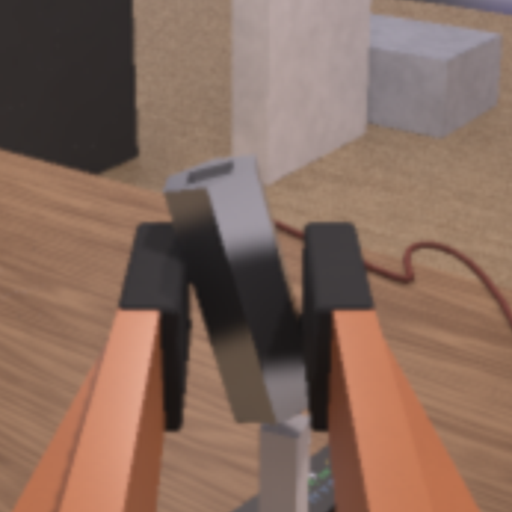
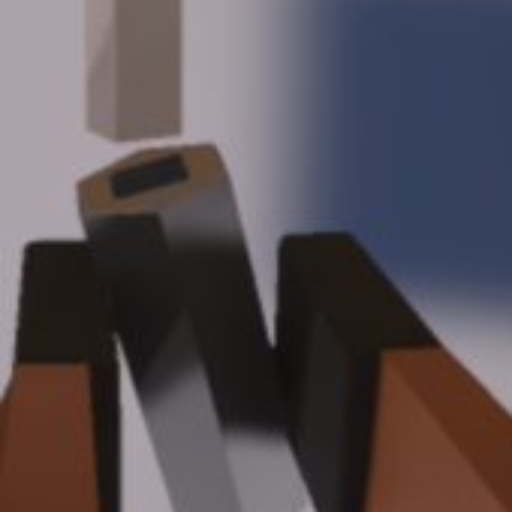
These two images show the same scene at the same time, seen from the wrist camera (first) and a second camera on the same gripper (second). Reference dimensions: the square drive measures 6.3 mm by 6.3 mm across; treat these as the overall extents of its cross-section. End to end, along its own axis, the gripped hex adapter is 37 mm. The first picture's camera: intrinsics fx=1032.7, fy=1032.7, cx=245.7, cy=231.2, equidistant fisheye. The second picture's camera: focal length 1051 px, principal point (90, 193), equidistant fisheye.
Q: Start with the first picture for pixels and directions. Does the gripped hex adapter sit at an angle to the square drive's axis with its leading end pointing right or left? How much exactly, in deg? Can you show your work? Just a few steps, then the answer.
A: Leading end at (277, 402)
30 mm back along its center line: (223, 220)
If it were straight, that would be at (280, 220)
The difference has a component of 57.2 px left
At about 7.13 px/mm, that's 57.2 / 7.13 = 8.0 mm
Its rear end leans asin(8.0 / 30) = 15° that way, so its leading end points right
Answer: 15° right
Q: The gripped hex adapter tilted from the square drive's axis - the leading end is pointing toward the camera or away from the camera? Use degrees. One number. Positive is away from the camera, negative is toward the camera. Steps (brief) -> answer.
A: If it were straight, the gripped hex adapter would be seen about 57° from end-on
It's seen about 63° from end-on
Its rear end leans 63 - 57 = 6° away from the camera, so its leading end points toward the camera
Answer: -6
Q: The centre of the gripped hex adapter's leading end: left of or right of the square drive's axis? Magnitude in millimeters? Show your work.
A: Leading end at (277, 402), square drive at (285, 423)
Gap along the axis ≈ 3.9 mm
Pushed straight on, it lands at (277, 423)
Its miss has a component of 8.3 px left
Scale that way ≈ 6.5 px/mm
Offset = 8.3 / 6.5 = 1.3 mm
Answer: 1.3 mm left
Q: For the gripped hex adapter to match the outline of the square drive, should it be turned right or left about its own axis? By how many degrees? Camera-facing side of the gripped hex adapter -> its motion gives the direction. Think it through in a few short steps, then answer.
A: Across its leading end, its midline runs from (236, 411) to (319, 392)
Matched to the square drive, that would run from (239, 403) to (316, 400)
So it's rolled about 22° right
Answer: 22° left
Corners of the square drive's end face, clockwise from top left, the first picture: (273, 408), (311, 417), (297, 438), (258, 429)
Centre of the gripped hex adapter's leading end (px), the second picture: (148, 175)
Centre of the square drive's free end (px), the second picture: (133, 132)
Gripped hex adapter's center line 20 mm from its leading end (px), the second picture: (202, 365)
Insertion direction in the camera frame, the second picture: [-0.02, -0.96, -0.28]
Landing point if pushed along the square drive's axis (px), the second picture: (148, 131)
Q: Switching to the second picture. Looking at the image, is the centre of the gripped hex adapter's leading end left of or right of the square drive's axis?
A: Right
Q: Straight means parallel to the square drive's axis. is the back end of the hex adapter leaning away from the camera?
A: yes
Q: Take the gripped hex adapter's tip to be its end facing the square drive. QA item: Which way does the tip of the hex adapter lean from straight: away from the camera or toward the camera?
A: The tip leans 7° toward the camera.
